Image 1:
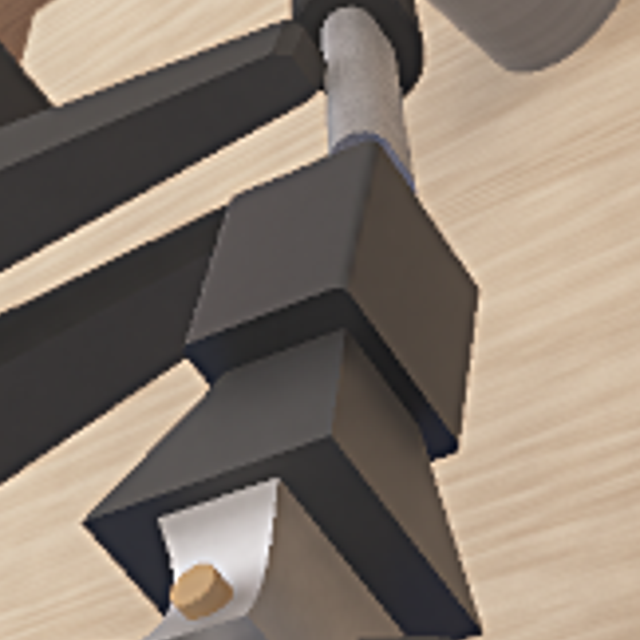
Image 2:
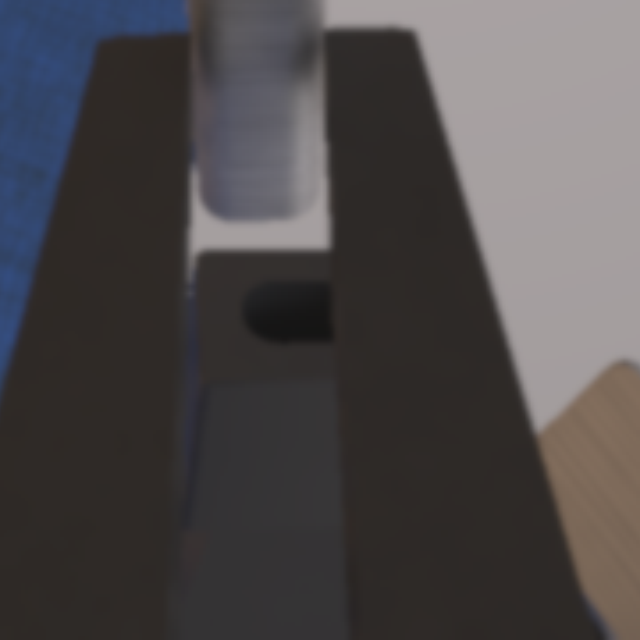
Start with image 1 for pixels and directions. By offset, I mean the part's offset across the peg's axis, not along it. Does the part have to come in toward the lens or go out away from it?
out
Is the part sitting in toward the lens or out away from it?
in
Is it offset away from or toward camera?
Toward
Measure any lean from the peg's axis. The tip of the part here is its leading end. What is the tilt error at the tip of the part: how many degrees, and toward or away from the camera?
14° toward the camera
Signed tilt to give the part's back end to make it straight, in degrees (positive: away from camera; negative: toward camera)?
-14°
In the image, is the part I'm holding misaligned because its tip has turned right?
Yes
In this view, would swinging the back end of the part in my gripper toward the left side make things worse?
Yes
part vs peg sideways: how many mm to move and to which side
2.1 mm, right
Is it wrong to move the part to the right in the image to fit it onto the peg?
No
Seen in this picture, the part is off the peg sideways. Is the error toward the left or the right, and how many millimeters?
Toward the left, 2.1 mm
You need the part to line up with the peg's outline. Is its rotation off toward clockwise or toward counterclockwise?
It's off toward clockwise.
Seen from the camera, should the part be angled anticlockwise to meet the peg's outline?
Yes
